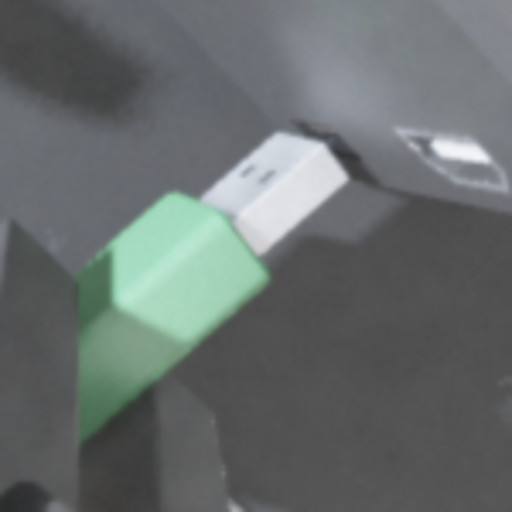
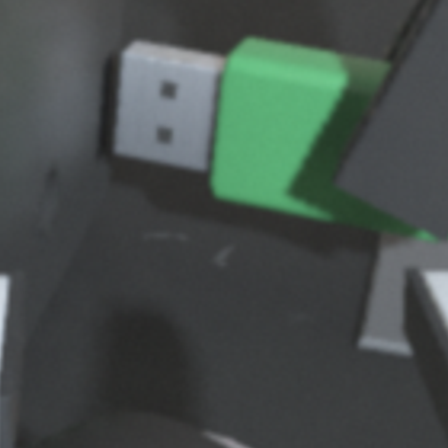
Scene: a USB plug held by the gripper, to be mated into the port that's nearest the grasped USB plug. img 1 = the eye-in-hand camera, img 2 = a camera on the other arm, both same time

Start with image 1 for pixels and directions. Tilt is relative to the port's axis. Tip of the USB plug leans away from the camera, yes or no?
Yes
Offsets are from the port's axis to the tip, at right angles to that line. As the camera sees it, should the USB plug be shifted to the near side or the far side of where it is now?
the far side
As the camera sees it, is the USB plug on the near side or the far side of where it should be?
the near side
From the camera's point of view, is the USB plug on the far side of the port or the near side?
The near side
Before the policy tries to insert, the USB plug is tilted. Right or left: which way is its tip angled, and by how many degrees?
Right, 6 degrees
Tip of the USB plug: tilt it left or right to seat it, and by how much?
Left by 6°
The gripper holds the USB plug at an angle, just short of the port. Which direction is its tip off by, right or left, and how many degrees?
Right, 6 degrees
